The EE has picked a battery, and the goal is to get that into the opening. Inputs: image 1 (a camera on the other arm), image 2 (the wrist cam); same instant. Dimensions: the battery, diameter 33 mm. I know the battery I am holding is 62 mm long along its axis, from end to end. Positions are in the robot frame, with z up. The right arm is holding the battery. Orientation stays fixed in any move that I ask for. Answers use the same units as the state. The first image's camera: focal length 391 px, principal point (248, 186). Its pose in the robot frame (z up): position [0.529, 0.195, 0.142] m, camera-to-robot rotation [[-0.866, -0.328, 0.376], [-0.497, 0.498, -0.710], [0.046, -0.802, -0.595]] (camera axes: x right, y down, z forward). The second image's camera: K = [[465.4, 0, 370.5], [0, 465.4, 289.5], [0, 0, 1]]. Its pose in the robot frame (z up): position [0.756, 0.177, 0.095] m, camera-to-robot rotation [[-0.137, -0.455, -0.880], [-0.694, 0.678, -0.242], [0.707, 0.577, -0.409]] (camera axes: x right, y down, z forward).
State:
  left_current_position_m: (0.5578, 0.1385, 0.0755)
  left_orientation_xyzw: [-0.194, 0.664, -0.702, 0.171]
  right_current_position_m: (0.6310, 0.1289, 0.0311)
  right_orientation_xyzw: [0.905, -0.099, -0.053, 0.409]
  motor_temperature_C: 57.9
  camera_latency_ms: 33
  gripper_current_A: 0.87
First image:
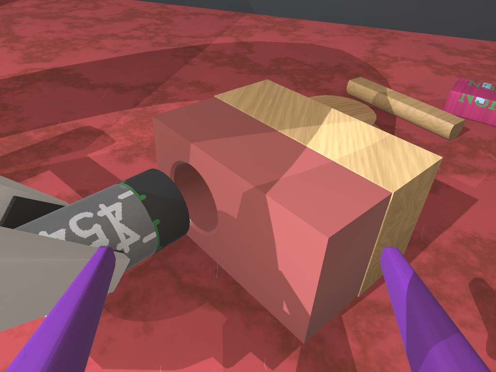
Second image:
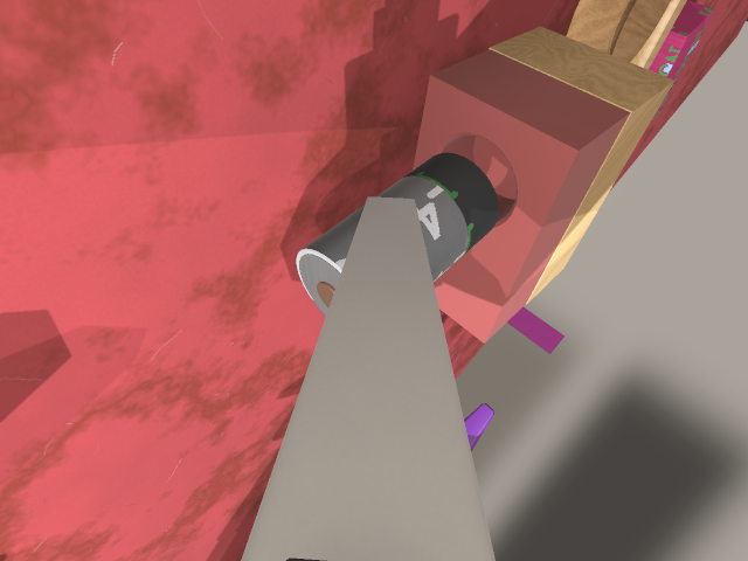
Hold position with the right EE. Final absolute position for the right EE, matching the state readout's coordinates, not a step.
(0.6310, 0.1289, 0.0311)

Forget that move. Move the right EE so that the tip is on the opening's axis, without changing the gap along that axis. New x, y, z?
(0.6290, 0.1296, 0.0283)
